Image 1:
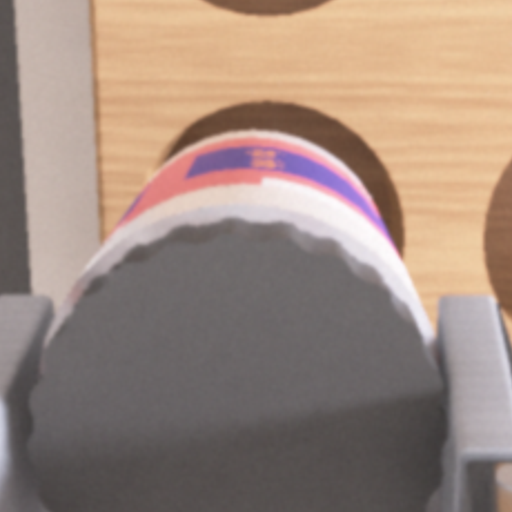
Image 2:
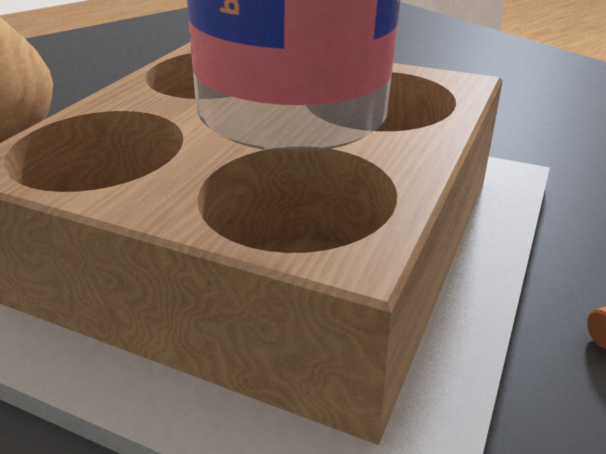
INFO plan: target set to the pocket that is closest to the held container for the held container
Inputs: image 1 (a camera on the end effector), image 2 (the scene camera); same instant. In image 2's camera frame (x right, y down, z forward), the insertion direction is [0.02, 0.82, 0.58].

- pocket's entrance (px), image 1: (269, 239)
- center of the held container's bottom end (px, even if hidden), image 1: (255, 261)
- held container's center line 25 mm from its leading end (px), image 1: (253, 287)
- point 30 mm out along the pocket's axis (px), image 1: (266, 259)
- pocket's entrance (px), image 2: (297, 192)
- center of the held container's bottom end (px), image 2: (292, 110)
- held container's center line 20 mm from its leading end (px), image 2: (293, 47)
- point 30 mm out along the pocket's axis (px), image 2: (295, 112)
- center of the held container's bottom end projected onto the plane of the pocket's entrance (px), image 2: (294, 195)
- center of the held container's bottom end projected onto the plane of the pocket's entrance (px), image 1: (260, 239)

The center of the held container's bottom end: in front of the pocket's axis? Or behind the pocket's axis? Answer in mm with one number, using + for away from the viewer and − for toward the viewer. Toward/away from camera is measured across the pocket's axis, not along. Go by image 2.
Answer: -2

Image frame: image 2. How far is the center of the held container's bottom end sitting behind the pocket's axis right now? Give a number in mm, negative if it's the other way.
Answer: -2

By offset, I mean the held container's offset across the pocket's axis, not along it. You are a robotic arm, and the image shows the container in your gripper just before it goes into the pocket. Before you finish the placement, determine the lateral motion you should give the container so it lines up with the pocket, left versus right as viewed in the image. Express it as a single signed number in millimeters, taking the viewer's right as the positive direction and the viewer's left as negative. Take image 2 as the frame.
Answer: +1 mm

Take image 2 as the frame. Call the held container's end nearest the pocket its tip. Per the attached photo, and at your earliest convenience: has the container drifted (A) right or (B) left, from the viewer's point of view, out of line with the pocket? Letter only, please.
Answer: B

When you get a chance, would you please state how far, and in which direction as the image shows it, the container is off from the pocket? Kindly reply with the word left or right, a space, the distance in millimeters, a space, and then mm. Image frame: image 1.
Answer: left 2 mm

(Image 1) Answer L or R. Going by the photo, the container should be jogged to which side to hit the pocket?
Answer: R
